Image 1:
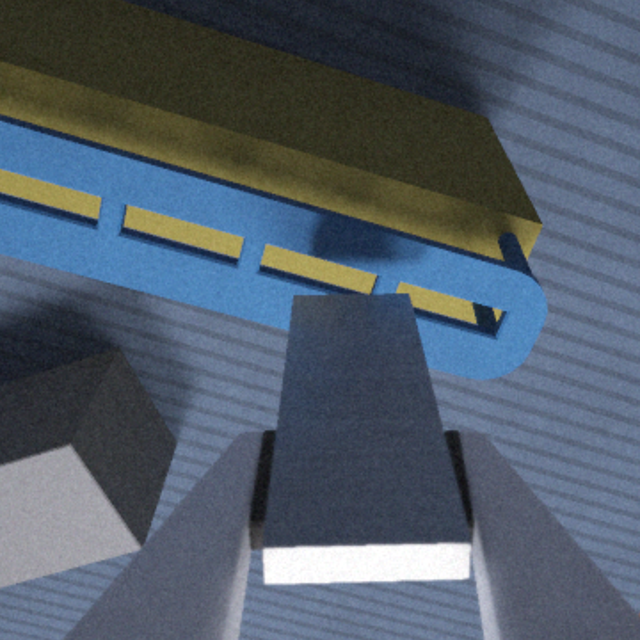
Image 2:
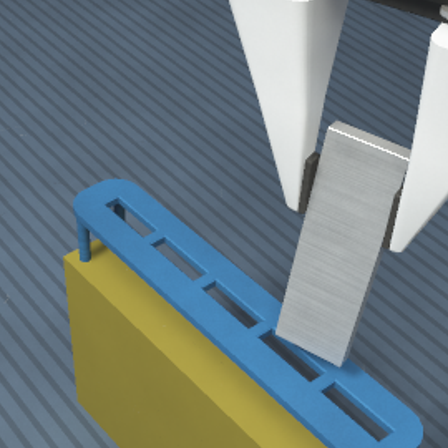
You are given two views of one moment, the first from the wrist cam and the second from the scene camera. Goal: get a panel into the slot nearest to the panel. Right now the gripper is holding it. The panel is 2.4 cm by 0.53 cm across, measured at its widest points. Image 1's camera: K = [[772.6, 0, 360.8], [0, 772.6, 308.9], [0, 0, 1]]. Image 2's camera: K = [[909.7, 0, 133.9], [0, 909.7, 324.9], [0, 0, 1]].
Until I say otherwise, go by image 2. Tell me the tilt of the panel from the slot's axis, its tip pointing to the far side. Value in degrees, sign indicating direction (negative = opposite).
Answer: -5
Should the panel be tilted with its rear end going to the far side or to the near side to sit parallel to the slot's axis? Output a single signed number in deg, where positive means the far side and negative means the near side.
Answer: -5
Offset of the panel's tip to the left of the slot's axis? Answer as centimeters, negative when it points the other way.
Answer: -0.60
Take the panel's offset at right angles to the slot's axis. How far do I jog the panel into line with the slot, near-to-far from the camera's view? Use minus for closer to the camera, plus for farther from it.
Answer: +4.6 mm
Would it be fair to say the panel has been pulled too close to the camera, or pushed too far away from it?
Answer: pulled
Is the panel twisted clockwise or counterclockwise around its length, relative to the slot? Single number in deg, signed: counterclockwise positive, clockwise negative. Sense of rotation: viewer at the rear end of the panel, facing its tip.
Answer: 17
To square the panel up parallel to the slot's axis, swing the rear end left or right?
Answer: Left
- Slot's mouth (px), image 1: (318, 274)
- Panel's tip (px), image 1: (351, 305)
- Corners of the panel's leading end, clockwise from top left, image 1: (293, 294), (409, 293), (408, 316), (294, 318)
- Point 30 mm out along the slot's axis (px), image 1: (311, 347)
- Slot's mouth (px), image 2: (290, 353)
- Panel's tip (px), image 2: (310, 346)
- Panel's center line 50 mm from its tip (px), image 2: (347, 223)
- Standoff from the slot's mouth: 1.02 cm
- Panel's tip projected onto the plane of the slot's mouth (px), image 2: (306, 366)
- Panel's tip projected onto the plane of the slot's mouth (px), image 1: (352, 283)
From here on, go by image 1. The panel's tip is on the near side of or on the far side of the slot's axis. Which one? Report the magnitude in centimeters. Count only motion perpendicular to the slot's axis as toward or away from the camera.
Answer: Far side, 0.16 cm
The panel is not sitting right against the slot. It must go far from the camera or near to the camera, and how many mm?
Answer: Near to the camera, by 1.6 mm.
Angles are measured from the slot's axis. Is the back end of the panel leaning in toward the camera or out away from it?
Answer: toward
